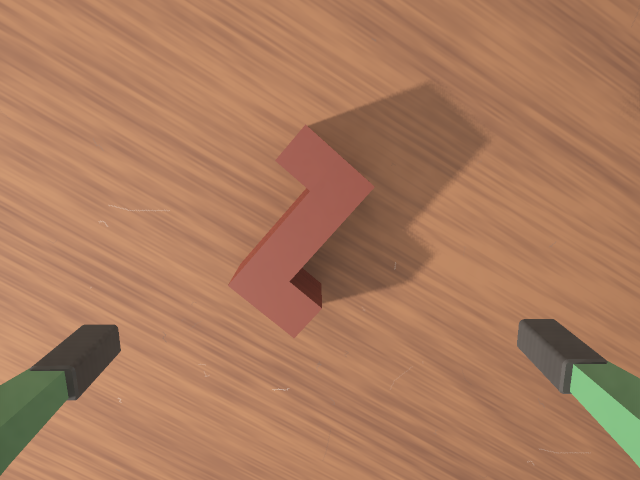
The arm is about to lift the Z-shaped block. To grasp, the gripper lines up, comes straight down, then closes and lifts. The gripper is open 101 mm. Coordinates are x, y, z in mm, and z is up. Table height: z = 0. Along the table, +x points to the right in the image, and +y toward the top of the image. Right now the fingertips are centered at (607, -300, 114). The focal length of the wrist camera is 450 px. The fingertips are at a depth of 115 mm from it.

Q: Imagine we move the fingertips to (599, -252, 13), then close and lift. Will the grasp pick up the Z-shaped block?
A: No

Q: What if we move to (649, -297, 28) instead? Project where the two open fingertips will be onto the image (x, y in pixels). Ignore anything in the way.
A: (300, 244) and (529, 241)

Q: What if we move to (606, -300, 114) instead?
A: (117, 337) and (513, 332)

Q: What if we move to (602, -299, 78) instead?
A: (153, 287) and (457, 283)

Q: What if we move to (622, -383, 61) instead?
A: (232, 466) and (477, 463)
